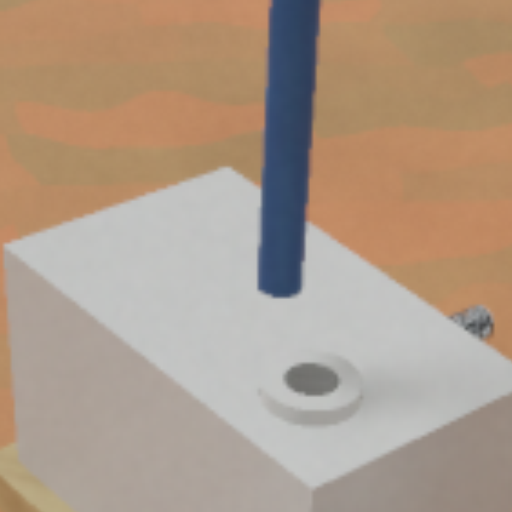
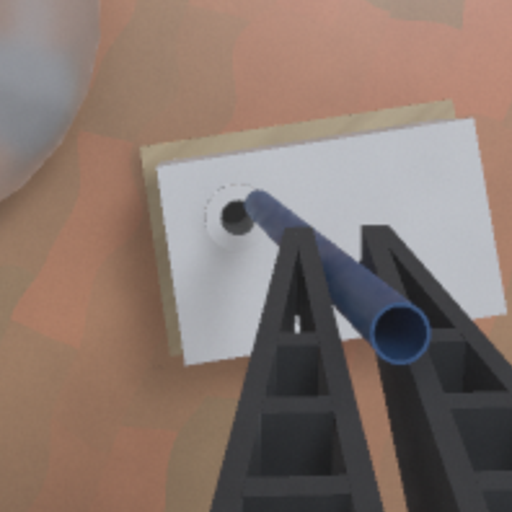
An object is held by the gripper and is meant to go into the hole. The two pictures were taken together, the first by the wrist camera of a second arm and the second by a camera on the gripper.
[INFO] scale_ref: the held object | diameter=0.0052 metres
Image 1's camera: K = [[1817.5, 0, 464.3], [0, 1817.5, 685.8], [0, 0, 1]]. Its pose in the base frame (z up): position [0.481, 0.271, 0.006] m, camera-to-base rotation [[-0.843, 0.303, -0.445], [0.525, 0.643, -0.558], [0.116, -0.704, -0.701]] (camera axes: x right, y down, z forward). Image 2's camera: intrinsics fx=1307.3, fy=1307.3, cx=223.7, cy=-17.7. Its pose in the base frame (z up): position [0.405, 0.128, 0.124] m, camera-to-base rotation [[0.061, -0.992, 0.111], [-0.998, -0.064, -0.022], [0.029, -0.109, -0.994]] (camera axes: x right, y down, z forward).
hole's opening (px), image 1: [311, 379]
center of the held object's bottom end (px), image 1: [279, 286]
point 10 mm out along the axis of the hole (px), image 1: [316, 308]
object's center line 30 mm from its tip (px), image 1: [293, 30]
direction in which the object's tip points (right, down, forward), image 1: [-0.12, 0.74, 0.66]
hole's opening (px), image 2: [238, 217]
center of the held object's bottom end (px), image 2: [259, 204]
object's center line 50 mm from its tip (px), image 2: [294, 236]
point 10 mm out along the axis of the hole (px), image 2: [240, 221]
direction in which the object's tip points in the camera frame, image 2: [-0.07, 0.08, 0.99]
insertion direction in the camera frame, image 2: [-0.03, 0.11, 0.99]
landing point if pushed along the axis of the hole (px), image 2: [255, 200]
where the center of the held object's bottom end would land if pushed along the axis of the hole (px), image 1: [275, 371]
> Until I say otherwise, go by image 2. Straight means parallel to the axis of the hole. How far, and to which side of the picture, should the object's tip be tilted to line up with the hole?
3° to the right
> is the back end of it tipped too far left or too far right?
right
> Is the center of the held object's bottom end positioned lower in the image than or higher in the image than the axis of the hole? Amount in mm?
higher, 3.1 mm
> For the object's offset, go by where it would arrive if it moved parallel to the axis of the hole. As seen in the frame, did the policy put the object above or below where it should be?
Above
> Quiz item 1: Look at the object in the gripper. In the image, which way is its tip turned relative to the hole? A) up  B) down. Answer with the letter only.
A
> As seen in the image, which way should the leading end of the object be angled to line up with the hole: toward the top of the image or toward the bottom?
bottom
